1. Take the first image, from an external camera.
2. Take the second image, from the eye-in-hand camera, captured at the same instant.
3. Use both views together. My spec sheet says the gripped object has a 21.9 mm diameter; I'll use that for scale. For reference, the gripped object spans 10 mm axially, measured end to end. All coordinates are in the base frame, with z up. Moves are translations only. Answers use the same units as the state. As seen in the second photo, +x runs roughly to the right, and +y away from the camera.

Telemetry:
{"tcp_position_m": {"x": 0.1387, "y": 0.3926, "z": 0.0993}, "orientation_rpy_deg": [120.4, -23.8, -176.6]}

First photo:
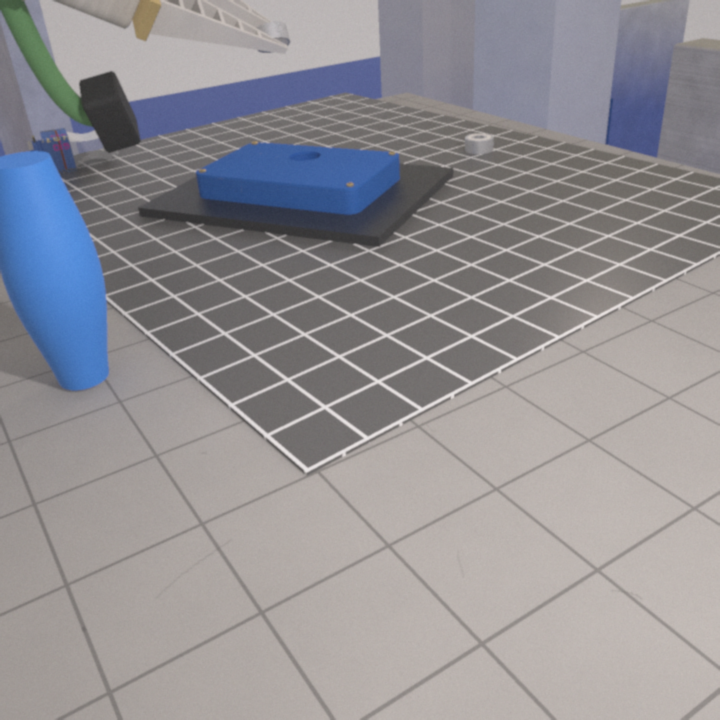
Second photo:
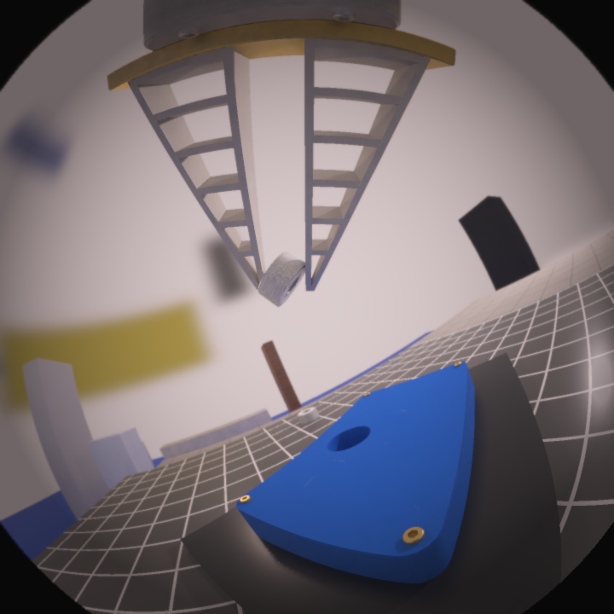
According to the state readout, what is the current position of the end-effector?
{"x": 0.1387, "y": 0.3926, "z": 0.0993}

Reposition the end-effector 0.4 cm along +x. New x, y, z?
{"x": 0.1427, "y": 0.3926, "z": 0.0993}
